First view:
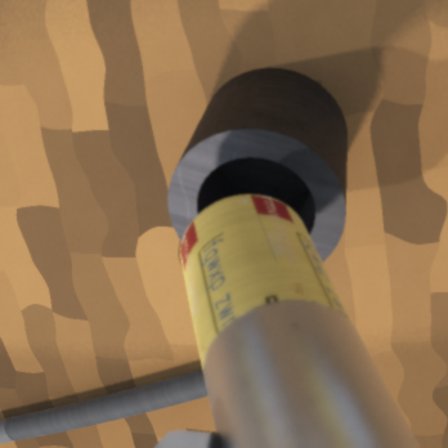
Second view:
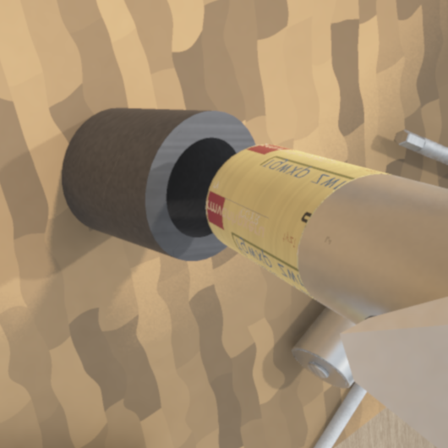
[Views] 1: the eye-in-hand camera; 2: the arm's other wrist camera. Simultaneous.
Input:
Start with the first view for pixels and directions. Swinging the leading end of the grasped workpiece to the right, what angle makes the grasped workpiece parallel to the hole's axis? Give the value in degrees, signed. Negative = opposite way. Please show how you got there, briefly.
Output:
Leading end at [244, 249]
30 mm back along its center line: [285, 367]
If it were straight, that would be at [214, 369]
The difference has a component of 68.3 px to the right
At about 7.83 px/mm, that's 68.3 / 7.83 = 8.7 mm
Its rear end leans asin(8.7 / 30) = 17° that way, so its leading end points to the left
=> 17

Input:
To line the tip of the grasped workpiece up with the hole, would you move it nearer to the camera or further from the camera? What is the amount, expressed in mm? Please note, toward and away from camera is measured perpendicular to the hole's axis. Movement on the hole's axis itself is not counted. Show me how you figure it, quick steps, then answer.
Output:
The first view: leading end at [244, 249], hole at [255, 210]
The second view: leading end at [255, 198], hole at [205, 188]
Let g be the gap along the axis, d the offset away from the first view's camera, and s the offset to the right in the first view
s ≈ -0.2 mm
In the first view it looks 6.7 mm out along the axis: 0.51 g + 0.86 d = 6.7
In the second view it looks 9.6 mm out along the axis: 0.71 g - 0.13 d - 0.69 s = 9.6
Solving: g = 13.3 mm, d = -0.1 mm
=> Further, 0.1 mm
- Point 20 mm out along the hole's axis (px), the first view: [240, 272]
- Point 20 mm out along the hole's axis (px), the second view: [284, 203]
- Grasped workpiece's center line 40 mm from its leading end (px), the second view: [421, 268]
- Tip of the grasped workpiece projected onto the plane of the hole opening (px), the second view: [206, 189]
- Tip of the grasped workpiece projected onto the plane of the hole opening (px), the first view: [254, 209]

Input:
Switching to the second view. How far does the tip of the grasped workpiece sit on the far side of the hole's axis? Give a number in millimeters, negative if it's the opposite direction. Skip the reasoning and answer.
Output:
0.2

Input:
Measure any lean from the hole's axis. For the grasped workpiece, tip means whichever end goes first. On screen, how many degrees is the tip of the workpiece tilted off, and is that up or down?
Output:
7°, up

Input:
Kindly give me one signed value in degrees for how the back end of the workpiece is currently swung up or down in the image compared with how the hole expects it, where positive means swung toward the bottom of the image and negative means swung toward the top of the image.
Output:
+7°

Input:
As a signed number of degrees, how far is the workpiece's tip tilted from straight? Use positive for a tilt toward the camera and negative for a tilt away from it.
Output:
-16°

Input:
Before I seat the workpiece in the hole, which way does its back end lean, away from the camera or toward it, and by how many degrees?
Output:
Toward the camera, by 16 degrees.
